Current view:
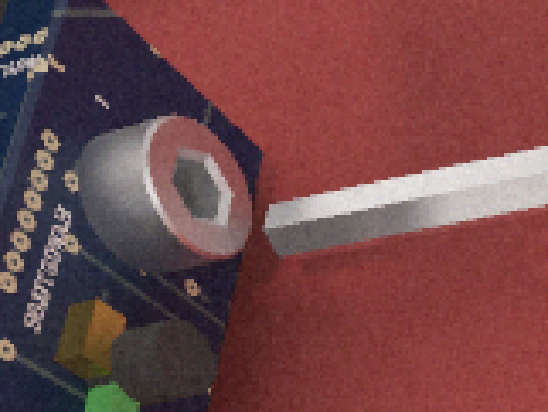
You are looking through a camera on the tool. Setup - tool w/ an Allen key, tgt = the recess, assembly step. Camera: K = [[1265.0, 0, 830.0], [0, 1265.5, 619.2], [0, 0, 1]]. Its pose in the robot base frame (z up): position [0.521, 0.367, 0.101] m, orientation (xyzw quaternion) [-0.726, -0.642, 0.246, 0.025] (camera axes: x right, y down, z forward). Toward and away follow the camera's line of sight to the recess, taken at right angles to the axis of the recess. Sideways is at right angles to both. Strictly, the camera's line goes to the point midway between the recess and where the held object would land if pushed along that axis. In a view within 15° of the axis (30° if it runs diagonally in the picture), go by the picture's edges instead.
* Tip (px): (281, 233)
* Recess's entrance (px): (202, 187)
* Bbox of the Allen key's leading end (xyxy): [261, 206, 299, 260]
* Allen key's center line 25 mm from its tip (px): (499, 189)
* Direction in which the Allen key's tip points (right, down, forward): [-0.96, 0.08, 0.28]
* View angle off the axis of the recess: 51°
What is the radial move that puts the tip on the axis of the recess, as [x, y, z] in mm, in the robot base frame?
[0.3, 0.0, 8.2]
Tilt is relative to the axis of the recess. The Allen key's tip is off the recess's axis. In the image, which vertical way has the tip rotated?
Up
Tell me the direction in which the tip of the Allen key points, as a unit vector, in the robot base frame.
[-0.09, -1.00, 0.03]
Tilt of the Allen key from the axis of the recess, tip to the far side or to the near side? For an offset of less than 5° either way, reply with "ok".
ok
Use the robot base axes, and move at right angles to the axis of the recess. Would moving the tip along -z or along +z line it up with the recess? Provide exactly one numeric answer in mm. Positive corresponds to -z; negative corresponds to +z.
-8.2
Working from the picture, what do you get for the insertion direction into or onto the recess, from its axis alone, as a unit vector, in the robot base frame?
[-0.07, -1.00, 0.00]
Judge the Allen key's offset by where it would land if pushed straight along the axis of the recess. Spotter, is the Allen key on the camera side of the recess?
No
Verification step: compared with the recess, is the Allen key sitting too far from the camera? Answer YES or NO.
YES
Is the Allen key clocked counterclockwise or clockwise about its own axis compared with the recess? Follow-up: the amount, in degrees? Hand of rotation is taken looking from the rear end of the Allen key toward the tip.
Counterclockwise, 1°
